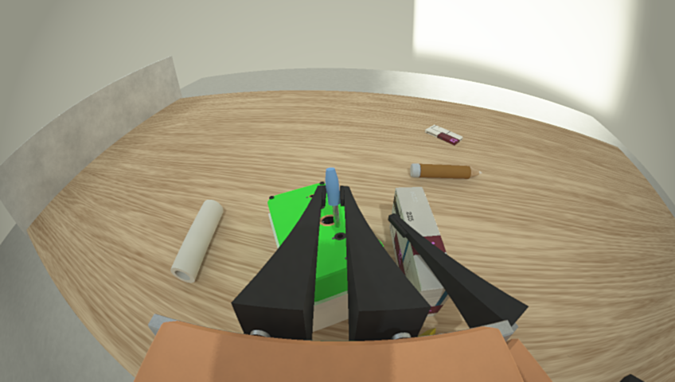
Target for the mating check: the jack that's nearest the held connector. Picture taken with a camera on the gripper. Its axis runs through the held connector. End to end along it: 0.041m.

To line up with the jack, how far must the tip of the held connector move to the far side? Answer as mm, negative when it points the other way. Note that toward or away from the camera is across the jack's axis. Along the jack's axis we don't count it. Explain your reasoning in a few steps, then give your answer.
Tip at [337, 226], jack at [340, 236]
Gap along the axis ≈ 9.6 mm
Pushed straight in, it lands at [339, 237]
Its miss has a component of 1.4 px to the near side
Scale that way ≈ 0.87 px/mm
Offset = 1.4 / 0.87 = 1.6 mm
Final answer: 1.6
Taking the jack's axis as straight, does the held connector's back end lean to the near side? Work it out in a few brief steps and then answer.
Tip at [337, 226]
30 mm back along its center line: [332, 185]
If it were straight, that would be at [331, 186]
The difference has a component of 0.9 px to the far side
At about 0.71 px/mm, that's 0.9 / 0.71 = 1.3 mm
Its back end leans asin(1.3 / 30) = 2° that way, so its tip points to the near side
Final answer: No
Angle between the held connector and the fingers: 91°
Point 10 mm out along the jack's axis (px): [338, 224]
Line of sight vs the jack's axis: 53°
